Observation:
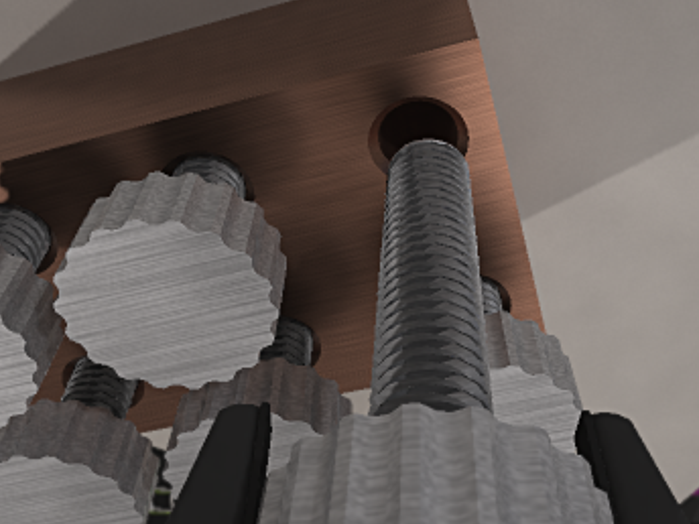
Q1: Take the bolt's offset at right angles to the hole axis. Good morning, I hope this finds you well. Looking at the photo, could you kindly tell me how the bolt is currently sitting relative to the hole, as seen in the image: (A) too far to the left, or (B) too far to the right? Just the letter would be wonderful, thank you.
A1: B

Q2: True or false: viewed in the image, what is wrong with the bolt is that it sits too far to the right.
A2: True

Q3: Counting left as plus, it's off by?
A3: -1 mm

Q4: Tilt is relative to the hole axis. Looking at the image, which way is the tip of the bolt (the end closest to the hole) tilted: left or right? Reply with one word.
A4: right

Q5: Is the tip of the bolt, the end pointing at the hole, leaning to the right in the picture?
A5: Yes
